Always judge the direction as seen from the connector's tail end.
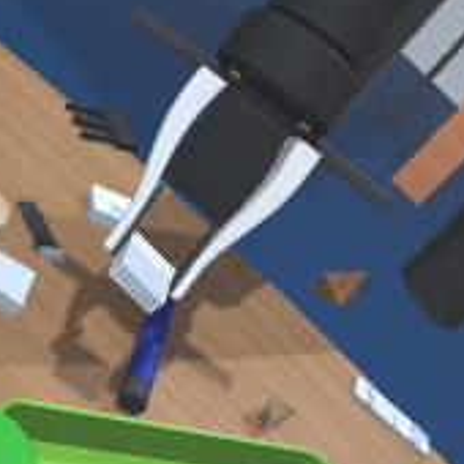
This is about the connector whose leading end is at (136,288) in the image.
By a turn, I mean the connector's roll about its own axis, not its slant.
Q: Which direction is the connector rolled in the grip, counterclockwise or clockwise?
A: Counterclockwise
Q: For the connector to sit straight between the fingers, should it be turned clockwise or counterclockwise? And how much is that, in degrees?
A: Clockwise, 11 deg
